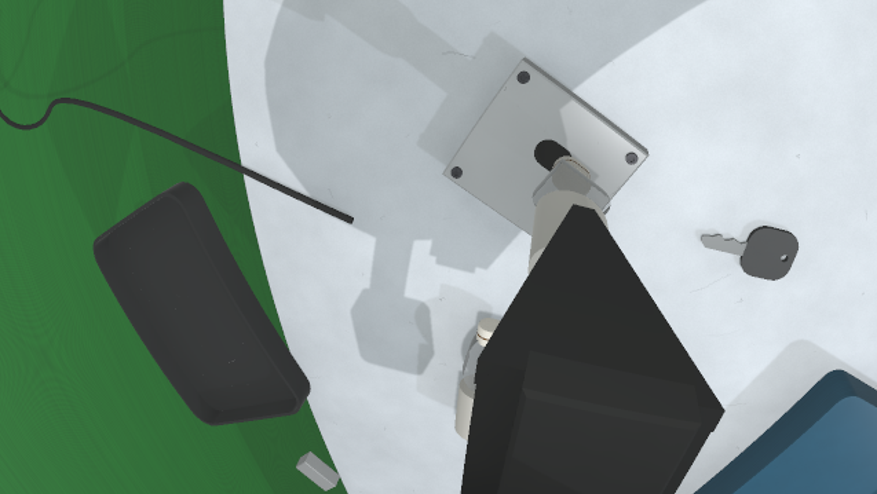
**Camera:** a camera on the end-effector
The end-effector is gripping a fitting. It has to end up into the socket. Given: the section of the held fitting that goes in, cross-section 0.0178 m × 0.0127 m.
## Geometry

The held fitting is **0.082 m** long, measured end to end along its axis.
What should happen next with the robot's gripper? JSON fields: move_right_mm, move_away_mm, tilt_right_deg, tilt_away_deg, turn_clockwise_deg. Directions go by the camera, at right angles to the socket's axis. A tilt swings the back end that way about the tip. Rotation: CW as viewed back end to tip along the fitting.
{"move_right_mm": -9.7, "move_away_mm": -3.5, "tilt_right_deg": -5, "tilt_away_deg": -4, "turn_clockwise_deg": -3}
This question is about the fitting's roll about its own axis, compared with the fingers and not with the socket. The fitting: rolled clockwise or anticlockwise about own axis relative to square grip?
clockwise
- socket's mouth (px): (553, 157)
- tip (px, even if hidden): (571, 172)
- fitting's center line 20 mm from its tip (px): (571, 191)
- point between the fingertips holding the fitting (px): (571, 252)
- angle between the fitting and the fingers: 6°
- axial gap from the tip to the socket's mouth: 2.6 mm
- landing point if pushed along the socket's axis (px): (572, 170)
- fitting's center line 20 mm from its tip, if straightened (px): (568, 187)
